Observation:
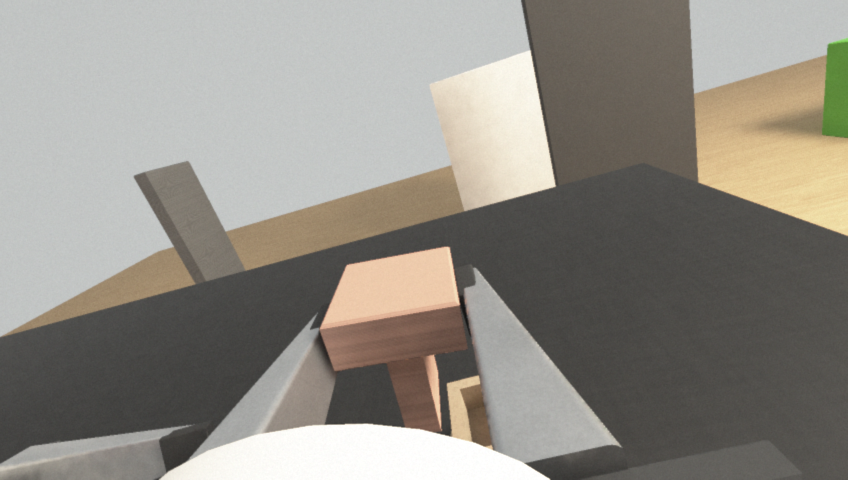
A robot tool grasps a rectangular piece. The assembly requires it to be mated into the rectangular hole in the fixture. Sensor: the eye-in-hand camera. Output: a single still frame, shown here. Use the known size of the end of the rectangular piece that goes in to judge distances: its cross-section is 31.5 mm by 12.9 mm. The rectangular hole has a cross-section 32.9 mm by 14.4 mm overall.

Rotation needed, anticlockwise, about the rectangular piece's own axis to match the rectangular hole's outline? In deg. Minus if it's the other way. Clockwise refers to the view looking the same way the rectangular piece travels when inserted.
+1

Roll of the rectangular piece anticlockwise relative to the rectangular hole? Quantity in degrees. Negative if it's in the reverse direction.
-1

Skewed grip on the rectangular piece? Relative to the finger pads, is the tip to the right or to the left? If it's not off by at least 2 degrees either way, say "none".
left

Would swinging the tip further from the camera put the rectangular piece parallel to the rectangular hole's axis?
no

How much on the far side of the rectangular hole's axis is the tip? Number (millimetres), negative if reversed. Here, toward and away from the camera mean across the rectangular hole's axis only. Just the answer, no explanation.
+4.5
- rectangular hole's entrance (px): (480, 412)
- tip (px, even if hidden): (424, 403)
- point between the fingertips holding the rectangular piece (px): (401, 303)
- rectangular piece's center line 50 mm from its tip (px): (398, 302)
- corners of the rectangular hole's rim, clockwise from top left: (459, 389), (489, 381), (505, 442), (468, 450)
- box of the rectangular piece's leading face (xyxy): [411, 376, 438, 435]
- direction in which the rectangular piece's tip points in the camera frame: [0.19, 0.91, 0.37]
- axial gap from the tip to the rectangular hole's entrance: 11.2 mm
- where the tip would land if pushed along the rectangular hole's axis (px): (432, 423)
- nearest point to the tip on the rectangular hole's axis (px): (473, 392)
